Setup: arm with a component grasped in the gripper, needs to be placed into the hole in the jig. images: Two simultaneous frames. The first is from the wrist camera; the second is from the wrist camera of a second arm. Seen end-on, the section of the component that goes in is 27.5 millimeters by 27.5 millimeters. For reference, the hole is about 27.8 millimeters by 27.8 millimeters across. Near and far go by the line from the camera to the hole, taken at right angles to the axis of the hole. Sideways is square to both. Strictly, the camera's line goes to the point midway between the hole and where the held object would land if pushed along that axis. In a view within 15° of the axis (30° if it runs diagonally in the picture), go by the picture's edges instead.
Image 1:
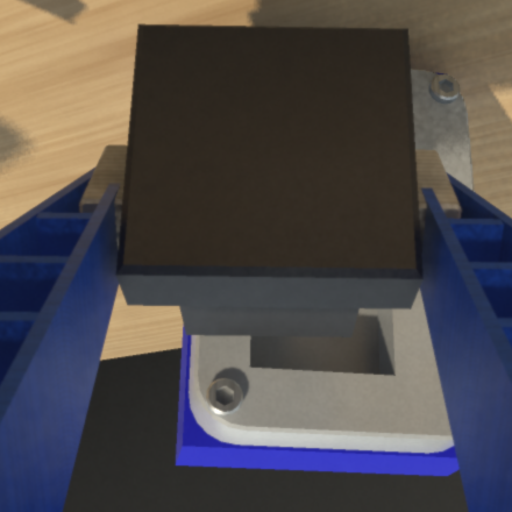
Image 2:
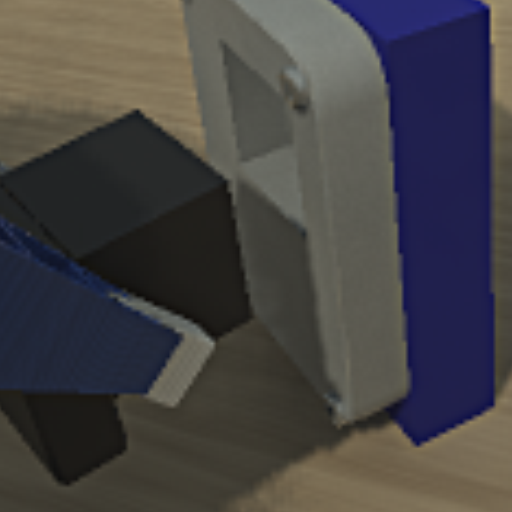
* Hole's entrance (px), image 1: (322, 301)
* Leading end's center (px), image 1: (270, 260)
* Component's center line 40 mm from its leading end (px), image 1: (271, 142)
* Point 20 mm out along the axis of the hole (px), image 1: (346, 261)
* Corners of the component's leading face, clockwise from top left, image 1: (194, 188), (348, 190), (351, 337), (186, 335)
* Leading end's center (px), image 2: (194, 213)
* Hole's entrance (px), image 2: (262, 137)
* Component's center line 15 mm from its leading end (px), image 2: (115, 254)
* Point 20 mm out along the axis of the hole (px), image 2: (157, 177)
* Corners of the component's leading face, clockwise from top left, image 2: (137, 109), (228, 180), (253, 318), (165, 240)
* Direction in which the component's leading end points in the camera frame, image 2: [0.73, -0.45, 0.51]
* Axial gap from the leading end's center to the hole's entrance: 18.8 mm
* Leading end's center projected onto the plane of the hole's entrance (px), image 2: (296, 172)
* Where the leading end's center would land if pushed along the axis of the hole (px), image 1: (254, 298)
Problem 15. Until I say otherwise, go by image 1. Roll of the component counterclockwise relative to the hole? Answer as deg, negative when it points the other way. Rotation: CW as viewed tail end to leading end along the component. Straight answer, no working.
0
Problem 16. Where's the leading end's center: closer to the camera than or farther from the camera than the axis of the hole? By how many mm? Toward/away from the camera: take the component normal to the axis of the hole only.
Closer, 5.8 mm
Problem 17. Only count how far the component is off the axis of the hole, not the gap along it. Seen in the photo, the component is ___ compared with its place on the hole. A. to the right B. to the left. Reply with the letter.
B
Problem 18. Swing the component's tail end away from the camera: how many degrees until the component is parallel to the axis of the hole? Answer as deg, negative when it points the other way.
4
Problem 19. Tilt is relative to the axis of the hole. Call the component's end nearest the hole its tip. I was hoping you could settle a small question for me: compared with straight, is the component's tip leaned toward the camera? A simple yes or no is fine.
No
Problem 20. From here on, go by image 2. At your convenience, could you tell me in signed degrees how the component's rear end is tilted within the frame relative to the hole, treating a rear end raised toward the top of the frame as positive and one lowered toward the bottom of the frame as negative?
-5°
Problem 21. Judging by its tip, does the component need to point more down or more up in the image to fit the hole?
down
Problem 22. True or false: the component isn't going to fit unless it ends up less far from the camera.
False
